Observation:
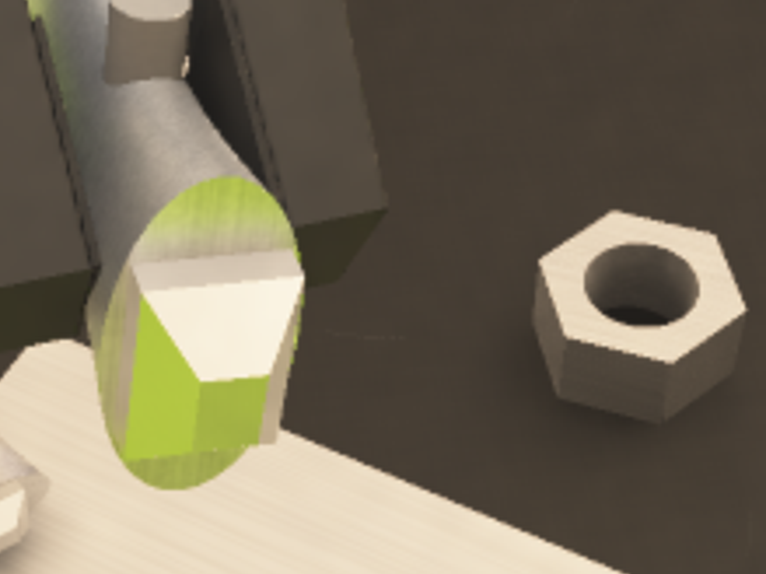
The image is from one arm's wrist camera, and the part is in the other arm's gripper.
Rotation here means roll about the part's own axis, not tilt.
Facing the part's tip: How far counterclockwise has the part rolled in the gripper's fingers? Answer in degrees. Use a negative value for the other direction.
-8
